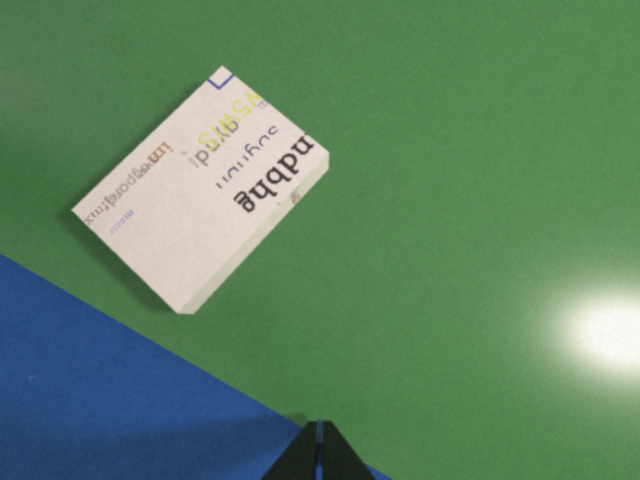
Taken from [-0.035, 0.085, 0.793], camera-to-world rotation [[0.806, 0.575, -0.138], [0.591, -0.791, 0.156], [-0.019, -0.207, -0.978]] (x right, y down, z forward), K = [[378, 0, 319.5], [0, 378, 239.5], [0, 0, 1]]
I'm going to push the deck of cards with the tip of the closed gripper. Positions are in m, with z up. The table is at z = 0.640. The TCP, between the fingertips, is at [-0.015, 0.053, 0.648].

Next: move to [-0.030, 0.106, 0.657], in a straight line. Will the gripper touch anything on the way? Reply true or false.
false

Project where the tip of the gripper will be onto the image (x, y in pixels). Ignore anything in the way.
[372, 282]
